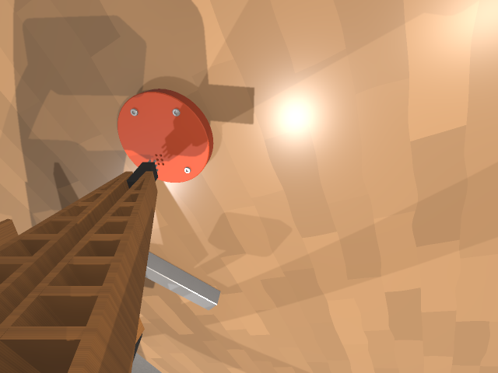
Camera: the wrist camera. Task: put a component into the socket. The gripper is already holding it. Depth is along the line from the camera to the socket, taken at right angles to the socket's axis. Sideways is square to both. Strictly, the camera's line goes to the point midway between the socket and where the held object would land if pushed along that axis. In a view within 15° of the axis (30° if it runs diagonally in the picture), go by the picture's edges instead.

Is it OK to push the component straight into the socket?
No. Tilt the component's rear end 6° up in the image and 6° farther from the camera, pivoting on its tip. Twist it 2° counterclockwise, as seen from its rear end. Then guide it straight in.
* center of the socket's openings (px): (159, 159)
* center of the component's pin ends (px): (153, 165)
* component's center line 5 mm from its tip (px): (151, 168)
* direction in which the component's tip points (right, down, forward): [0.00, -0.54, 0.84]
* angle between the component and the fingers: 0°
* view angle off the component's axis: 35°
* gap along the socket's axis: 9 mm
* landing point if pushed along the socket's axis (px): (159, 159)
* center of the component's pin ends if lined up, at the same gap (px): (153, 165)
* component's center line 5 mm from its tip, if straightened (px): (150, 168)
